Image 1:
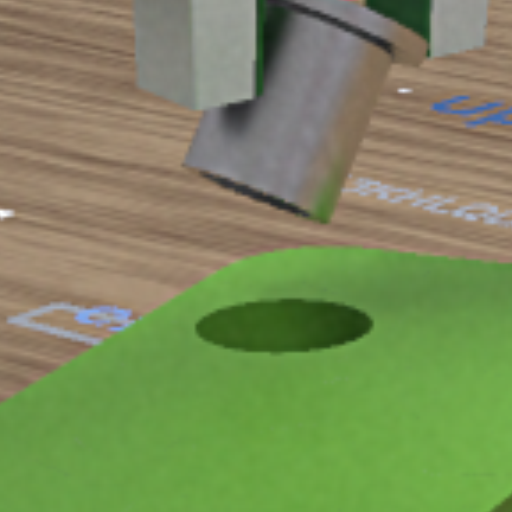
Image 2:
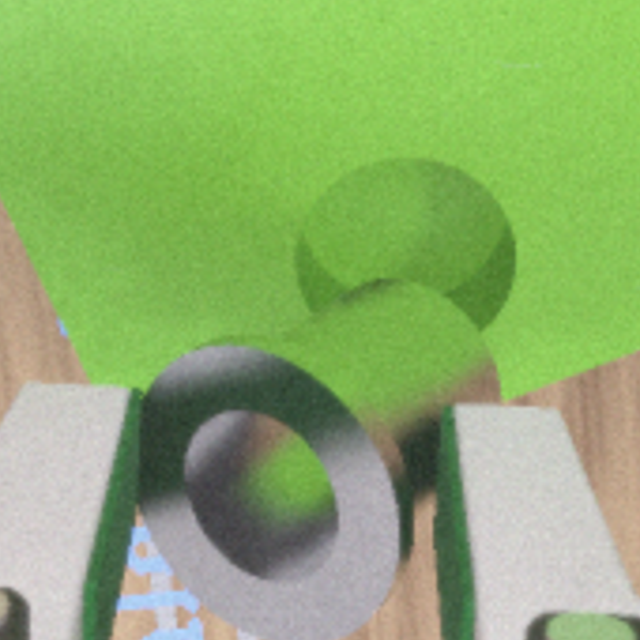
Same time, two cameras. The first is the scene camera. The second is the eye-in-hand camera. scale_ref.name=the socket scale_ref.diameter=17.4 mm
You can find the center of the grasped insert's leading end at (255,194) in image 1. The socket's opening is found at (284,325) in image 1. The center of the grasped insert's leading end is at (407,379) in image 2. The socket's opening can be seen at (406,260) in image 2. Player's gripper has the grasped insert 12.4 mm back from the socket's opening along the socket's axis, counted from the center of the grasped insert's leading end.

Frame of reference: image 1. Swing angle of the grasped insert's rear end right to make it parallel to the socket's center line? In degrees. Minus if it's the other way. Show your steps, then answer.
Leading end at (255,194)
10 mm back along its center line: (293,99)
If it were straight, that would be at (252,95)
The difference has a component of 40.4 px right
At about 10.29 px/mm, that's 40.4 / 10.29 = 3.9 mm
Its rear end leans asin(3.9 / 10) = 23° that way, so its leading end points left
Final answer: -23
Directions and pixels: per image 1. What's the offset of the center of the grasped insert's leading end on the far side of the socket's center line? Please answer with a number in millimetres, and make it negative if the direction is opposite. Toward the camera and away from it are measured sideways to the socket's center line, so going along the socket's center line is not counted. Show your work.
Image 1: leading end at (255,194), socket at (284,325)
Image 2: leading end at (407,379), socket at (406,260)
Let g be the gap along the axis, d the offset away from image 1's camera, and s the offset to the right in image 1
s ≈ -2.4 mm
In image 1 it looks 12.7 mm out along the axis: 0.95 g + 0.3 d = 12.7
In image 2 it looks -0.4 mm across the axis (right is positive): -0.7 d - 0.71 s = -0.4
Solving: g = 12.4 mm, d = 3.0 mm
Final answer: +3.0
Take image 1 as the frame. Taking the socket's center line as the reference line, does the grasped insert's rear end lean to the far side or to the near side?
far side
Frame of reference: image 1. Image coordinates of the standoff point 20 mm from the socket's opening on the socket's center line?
(278,126)
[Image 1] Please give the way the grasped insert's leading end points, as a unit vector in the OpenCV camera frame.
[-0.37, 0.92, -0.13]
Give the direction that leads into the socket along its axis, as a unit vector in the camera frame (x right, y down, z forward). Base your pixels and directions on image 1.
[0.03, 0.98, 0.22]
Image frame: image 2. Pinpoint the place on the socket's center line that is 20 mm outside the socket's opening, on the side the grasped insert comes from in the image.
(412,380)
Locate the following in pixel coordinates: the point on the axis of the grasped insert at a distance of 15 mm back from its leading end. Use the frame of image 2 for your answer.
(298,466)
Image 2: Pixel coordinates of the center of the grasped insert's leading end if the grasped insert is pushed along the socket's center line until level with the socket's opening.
(403,305)
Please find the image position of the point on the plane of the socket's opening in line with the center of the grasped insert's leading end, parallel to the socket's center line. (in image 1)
(259,317)
